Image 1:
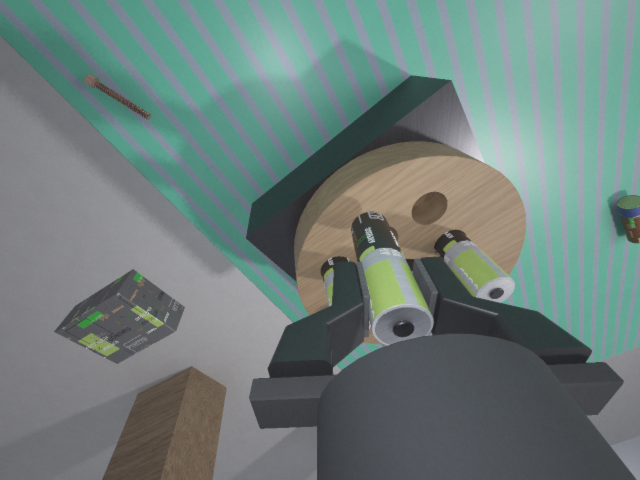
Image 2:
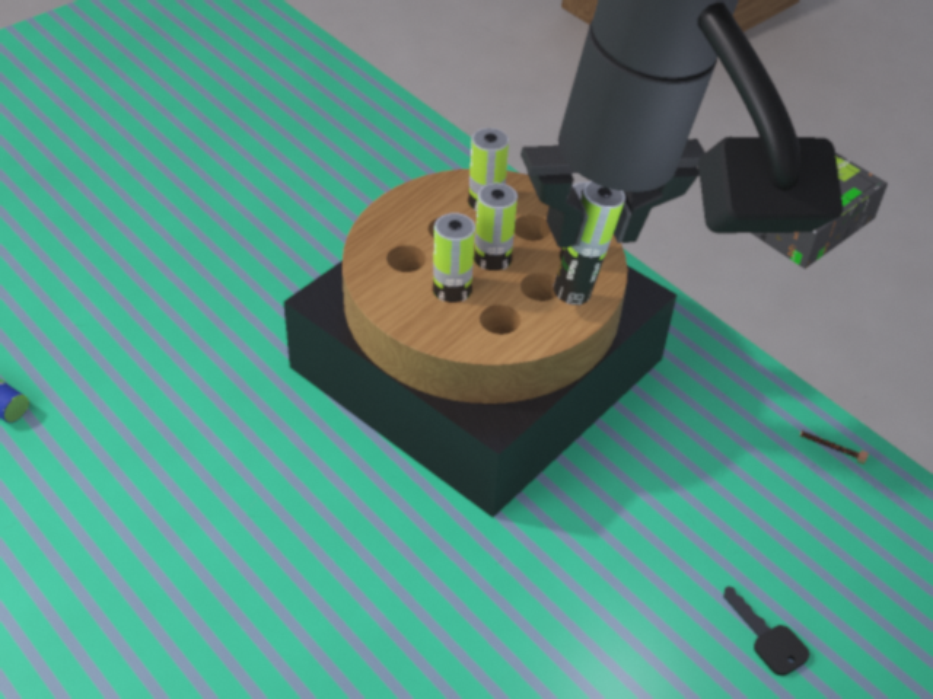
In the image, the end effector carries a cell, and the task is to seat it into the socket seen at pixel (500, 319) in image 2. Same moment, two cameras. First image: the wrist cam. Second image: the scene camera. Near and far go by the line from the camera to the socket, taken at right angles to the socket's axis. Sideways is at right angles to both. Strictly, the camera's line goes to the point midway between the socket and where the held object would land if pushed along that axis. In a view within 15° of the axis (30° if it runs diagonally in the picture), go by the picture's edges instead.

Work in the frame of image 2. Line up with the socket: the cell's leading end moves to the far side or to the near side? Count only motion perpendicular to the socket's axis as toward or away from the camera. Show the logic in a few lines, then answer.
Image 2: tip at (572, 291), socket at (500, 319)
Image 1: tip at (369, 228), socket at (429, 208)
Let g be the gap along the axis, d the offset away from image 2's camera, and s the offset to the right in image 2
s ≈ 36.4 mm
In image 2 it looks 18.3 mm out along the axis: 0.7 g + 0.72 d - 0.03 s = 18.3
In image 1 it looks 29.6 mm across the axis (down is positive): 0.92 d + 0.4 s = 29.6
Solving: g = 10.9 mm, d = 16.3 mm
Final answer: Near side
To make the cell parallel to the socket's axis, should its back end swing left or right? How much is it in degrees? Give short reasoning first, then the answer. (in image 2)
Tip at (572, 291)
50 mm back along its center line: (594, 223)
If it were straight, that would be at (582, 221)
The difference has a component of 12.6 px right
At about 1.98 px/mm, that's 12.6 / 1.98 = 6.4 mm
Its back end leans asin(6.4 / 50) = 7° that way, so its tip points left
Final answer: 7° left
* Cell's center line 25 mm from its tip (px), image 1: (377, 253)
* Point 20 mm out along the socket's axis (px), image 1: (446, 225)
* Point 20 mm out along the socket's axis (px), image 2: (502, 292)
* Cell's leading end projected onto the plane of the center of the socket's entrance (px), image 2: (570, 305)
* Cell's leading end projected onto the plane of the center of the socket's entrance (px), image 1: (364, 218)
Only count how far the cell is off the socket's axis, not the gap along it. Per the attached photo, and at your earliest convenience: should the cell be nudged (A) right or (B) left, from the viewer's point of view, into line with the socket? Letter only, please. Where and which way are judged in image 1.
A
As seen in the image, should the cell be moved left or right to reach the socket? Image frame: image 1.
Right
